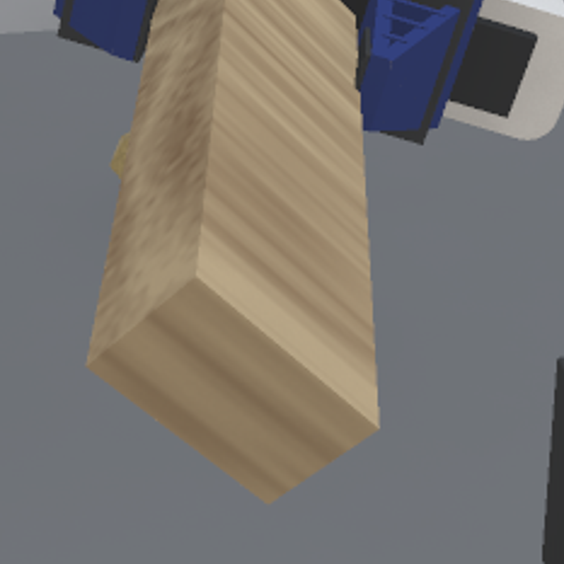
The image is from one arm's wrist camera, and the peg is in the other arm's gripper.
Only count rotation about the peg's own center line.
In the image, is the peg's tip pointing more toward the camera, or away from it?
Toward
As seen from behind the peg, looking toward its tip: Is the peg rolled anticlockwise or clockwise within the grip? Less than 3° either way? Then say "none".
Anticlockwise
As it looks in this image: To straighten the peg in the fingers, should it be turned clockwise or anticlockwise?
Anticlockwise
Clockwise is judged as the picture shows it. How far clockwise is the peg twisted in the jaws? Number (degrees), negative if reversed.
31
